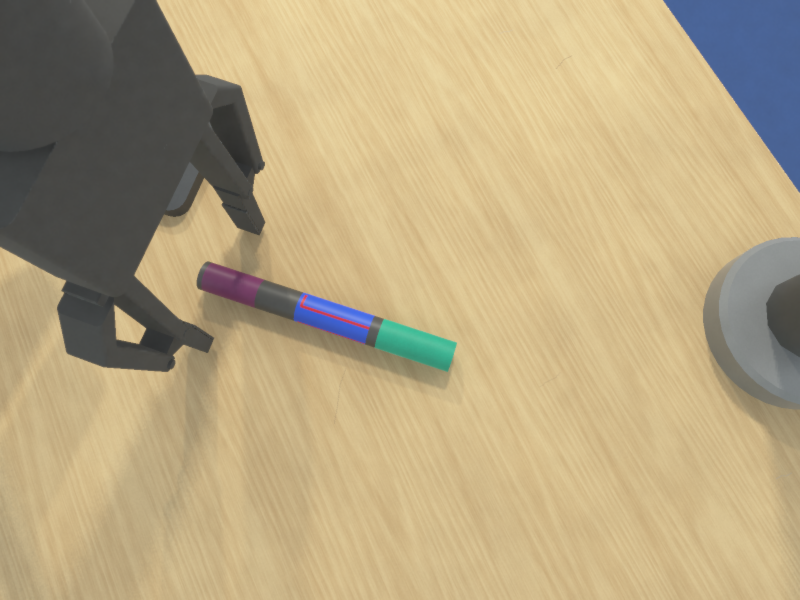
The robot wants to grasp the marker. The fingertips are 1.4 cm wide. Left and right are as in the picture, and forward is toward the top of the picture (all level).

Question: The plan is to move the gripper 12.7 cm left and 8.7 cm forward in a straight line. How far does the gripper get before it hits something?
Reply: About 3.3 cm
